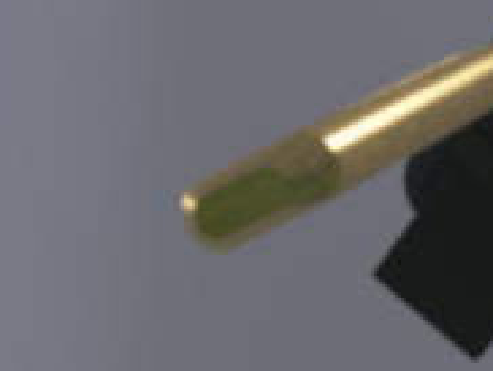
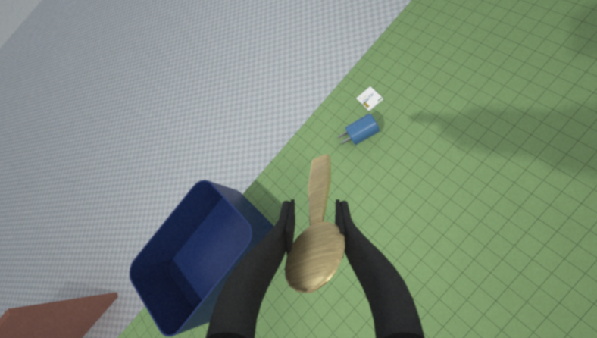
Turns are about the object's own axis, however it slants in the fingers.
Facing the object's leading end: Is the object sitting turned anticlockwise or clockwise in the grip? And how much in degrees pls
25° clockwise
